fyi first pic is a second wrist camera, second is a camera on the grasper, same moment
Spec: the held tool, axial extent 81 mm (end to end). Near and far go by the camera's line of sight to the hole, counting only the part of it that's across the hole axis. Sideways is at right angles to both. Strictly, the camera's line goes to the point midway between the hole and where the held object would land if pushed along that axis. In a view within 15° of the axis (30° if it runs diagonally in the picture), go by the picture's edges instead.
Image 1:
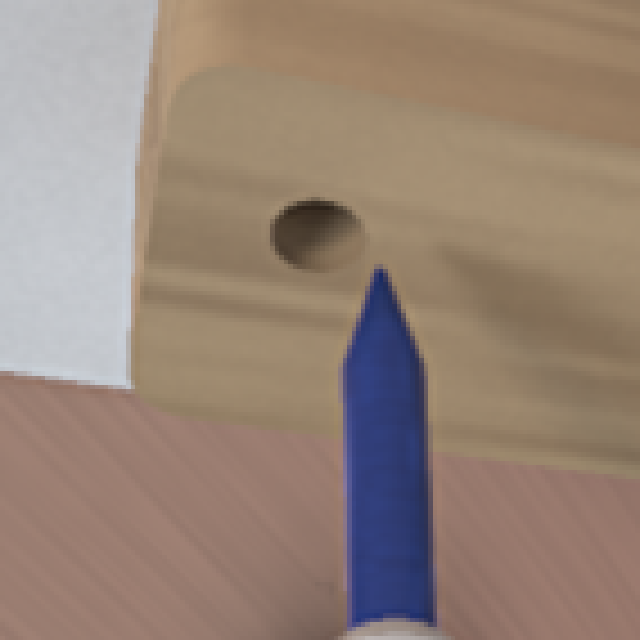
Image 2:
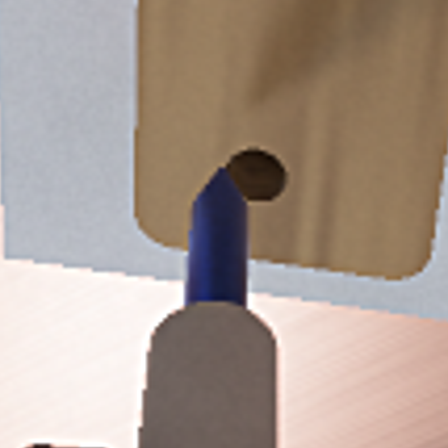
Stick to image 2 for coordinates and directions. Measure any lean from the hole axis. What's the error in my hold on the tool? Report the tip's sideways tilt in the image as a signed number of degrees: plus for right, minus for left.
-9°
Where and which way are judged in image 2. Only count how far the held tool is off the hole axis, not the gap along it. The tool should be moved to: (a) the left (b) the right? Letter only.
b
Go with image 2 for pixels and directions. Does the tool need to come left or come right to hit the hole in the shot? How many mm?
Right, 3.3 mm
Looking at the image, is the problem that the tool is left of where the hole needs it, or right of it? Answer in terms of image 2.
It's left of it.
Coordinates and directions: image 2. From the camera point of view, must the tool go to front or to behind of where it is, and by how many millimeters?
To behind, 2.7 mm
